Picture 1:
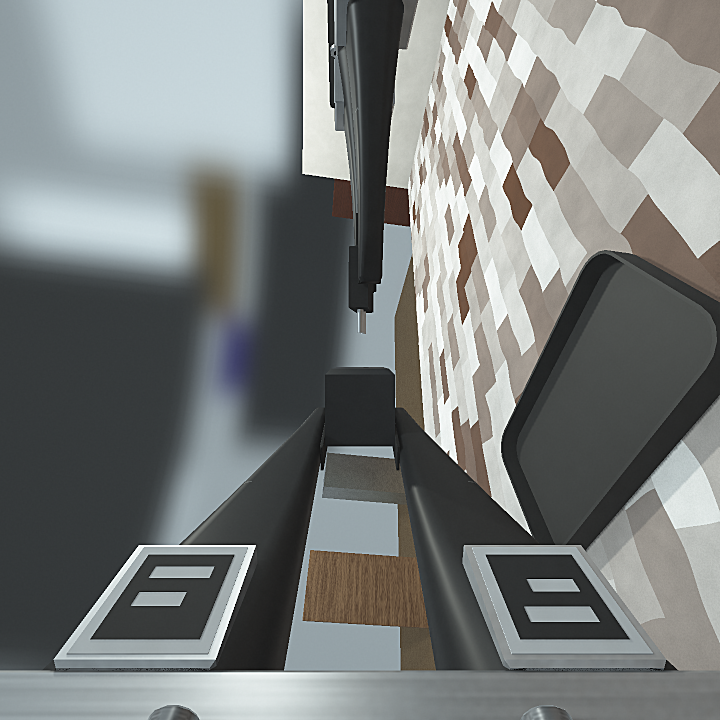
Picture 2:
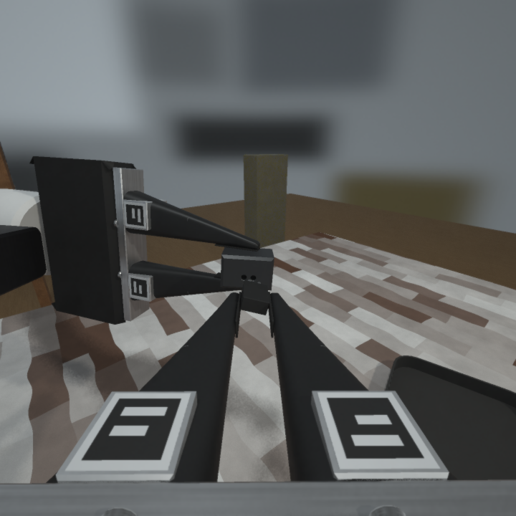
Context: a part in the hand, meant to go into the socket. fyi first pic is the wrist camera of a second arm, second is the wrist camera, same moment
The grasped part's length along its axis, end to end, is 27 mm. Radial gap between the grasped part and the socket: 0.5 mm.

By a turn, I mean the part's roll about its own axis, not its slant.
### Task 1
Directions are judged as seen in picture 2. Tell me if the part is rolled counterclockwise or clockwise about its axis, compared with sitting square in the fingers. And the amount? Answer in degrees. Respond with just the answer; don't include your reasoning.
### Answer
14° clockwise
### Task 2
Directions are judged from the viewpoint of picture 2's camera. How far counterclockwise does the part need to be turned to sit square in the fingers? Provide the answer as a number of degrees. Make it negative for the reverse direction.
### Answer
14
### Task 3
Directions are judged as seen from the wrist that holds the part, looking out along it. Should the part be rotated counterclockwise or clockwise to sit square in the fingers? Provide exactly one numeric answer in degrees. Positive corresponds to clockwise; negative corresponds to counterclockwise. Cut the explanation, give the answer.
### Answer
-14
